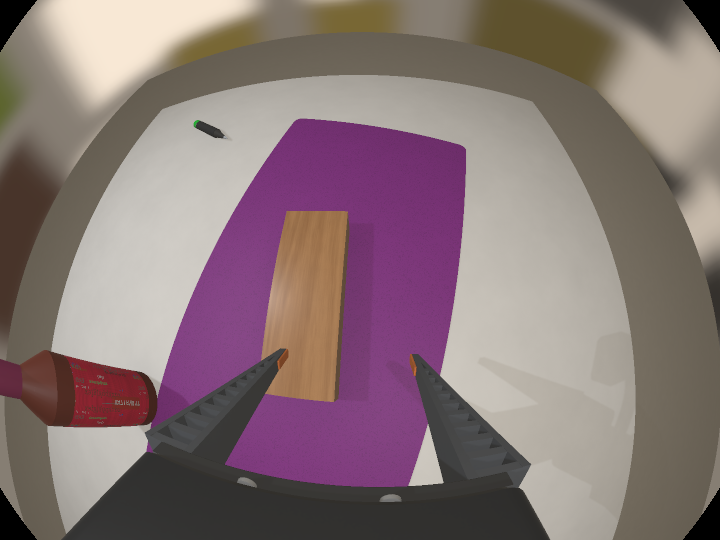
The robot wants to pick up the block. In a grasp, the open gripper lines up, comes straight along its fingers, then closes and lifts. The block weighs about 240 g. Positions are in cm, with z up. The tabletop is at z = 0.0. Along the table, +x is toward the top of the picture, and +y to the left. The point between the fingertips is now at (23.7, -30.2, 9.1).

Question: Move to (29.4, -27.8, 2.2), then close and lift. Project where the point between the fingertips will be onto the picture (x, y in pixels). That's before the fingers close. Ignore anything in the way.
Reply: (326, 299)

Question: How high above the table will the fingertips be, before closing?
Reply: 2.2 cm

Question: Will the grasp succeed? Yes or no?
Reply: No

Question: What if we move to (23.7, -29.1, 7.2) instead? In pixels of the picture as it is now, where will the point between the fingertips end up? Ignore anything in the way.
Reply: (332, 358)

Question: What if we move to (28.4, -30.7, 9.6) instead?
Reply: (356, 278)
